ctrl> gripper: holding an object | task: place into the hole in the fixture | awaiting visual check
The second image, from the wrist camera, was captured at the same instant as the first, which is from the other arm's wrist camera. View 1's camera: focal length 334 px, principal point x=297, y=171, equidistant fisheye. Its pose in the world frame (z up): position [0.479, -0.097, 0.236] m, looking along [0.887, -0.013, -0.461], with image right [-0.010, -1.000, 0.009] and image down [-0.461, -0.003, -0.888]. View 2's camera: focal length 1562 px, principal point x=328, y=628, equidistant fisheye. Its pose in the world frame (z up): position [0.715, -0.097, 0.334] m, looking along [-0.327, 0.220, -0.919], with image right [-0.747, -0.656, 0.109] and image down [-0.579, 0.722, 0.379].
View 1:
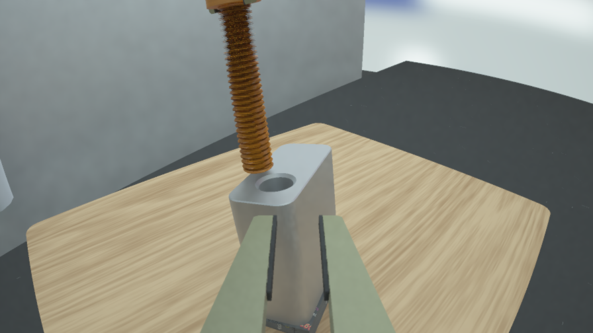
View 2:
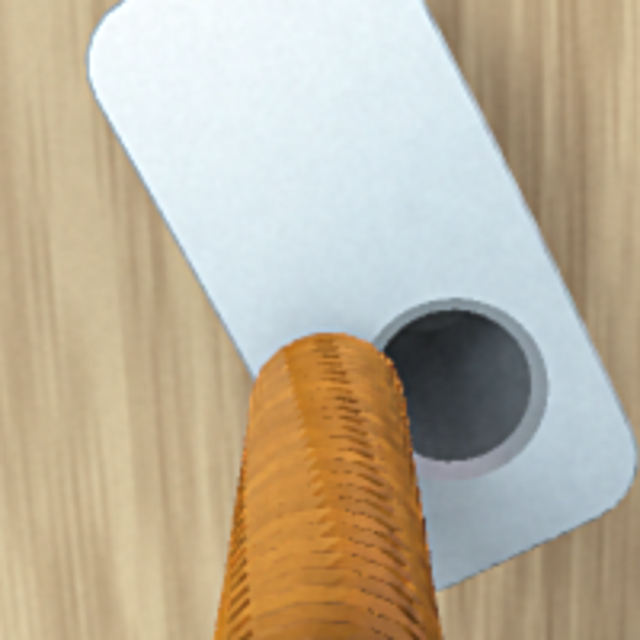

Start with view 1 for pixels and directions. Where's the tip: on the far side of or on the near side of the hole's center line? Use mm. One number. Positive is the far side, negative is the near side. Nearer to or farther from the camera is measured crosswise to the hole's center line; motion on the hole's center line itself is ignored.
13.6

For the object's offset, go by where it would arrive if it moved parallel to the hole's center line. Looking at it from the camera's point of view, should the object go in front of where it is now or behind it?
front

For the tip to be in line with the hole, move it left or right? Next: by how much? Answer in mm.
9.1 mm right

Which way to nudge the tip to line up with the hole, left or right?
Right

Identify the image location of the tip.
x=258, y=167

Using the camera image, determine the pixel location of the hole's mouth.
x=275, y=182

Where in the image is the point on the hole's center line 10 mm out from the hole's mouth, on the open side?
x=273, y=166

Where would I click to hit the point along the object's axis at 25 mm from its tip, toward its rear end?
x=252, y=130

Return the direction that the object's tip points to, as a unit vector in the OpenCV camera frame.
[0.11, 0.90, 0.42]

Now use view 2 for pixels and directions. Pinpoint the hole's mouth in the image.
x=453, y=391

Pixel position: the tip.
x=327, y=404

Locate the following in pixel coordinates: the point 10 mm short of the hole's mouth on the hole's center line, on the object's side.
x=459, y=414

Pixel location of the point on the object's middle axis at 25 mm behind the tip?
x=327, y=471

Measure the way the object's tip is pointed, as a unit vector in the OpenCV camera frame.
[0.00, -0.43, 0.90]

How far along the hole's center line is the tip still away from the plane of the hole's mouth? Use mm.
5.4 mm

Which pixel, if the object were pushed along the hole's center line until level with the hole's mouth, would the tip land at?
x=327, y=392

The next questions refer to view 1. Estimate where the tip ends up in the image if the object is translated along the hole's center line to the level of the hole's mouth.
x=259, y=175
